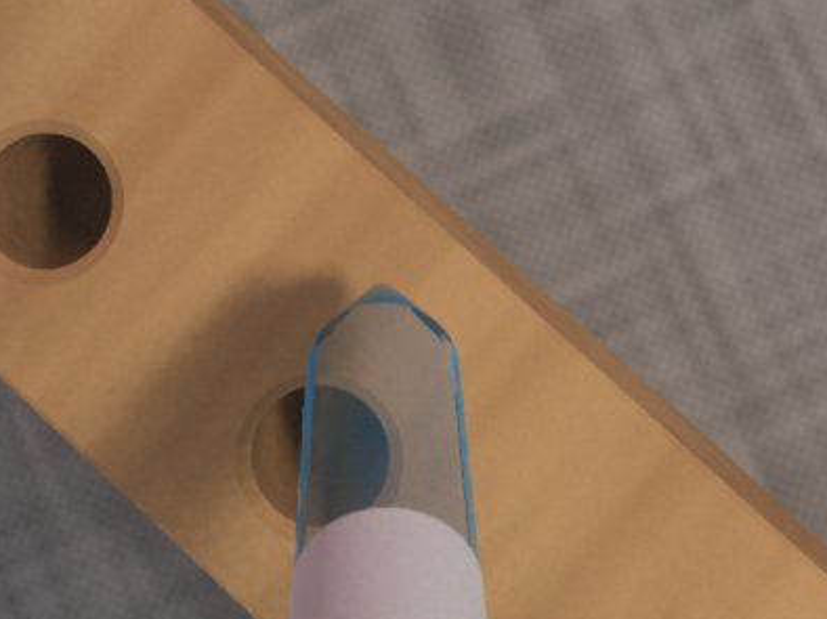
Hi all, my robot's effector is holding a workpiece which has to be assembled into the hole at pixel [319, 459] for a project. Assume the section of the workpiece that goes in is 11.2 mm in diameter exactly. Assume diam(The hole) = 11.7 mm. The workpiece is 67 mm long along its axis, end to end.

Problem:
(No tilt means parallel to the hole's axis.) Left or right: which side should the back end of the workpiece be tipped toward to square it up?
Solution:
Left

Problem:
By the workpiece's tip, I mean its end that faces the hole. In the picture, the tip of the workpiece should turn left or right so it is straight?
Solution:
right

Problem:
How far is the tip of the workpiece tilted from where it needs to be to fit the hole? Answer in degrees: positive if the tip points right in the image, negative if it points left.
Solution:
-2.4°

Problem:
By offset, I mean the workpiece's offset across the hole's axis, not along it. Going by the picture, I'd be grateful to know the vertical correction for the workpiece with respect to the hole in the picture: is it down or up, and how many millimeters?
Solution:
Down, 14.6 mm

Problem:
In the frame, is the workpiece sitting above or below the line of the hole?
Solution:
Above

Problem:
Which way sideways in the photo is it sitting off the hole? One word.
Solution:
right

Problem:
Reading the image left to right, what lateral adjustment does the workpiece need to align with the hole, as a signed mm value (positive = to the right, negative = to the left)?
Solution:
-5.6 mm

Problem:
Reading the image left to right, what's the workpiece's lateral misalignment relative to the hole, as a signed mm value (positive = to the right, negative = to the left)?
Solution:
+5.6 mm

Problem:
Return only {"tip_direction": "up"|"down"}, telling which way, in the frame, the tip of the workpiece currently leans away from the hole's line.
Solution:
{"tip_direction": "up"}
